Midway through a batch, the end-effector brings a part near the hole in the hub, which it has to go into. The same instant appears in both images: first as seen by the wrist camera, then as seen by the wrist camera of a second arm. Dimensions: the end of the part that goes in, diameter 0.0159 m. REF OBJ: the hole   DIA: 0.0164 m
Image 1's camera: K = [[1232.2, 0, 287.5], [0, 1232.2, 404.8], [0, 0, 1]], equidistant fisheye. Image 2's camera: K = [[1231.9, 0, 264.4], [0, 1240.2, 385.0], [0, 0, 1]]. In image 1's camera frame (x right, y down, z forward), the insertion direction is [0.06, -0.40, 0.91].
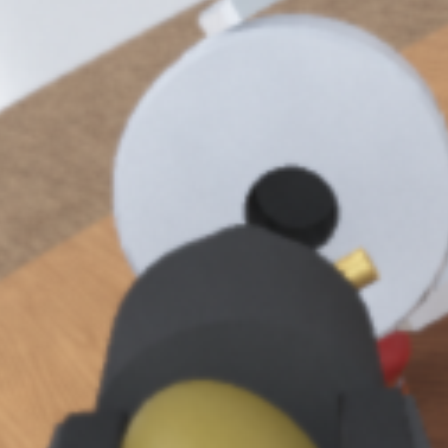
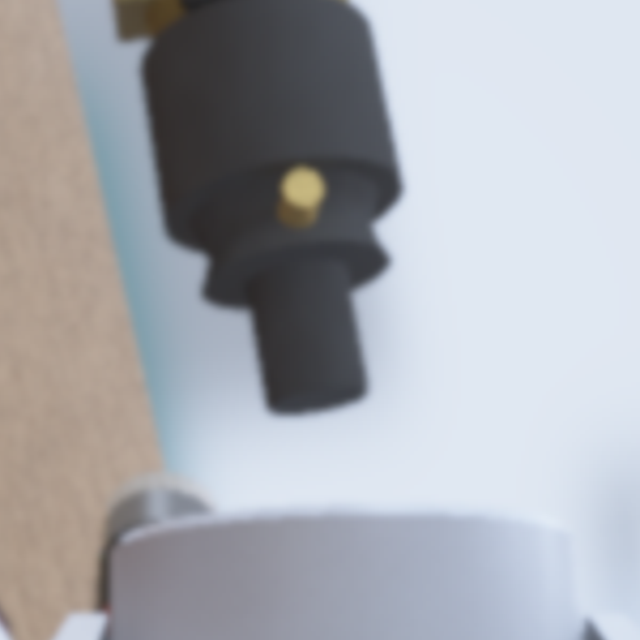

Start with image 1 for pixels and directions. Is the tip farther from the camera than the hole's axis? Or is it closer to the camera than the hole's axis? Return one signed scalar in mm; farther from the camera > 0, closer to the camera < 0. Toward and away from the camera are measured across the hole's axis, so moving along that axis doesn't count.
5

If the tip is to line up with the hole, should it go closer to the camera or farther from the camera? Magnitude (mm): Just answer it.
closer, 5 mm

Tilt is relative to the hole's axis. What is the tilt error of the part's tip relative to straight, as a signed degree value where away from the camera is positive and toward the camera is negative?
-5°
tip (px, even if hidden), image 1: [243, 267]
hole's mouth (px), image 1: [291, 212]
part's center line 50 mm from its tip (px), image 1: [242, 429]
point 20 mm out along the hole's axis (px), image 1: [284, 244]
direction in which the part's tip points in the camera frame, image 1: [-0.03, -0.51, 0.86]
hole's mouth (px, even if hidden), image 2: [325, 541]
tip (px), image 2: [318, 402]
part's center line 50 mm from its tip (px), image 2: [263, 96]
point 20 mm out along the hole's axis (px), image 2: [320, 399]
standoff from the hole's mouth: 21 mm
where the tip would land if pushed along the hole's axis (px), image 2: [322, 548]
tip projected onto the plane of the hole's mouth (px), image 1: [255, 231]

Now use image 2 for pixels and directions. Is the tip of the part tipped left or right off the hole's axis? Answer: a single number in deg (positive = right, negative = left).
8

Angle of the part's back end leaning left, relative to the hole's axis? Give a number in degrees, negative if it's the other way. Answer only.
8
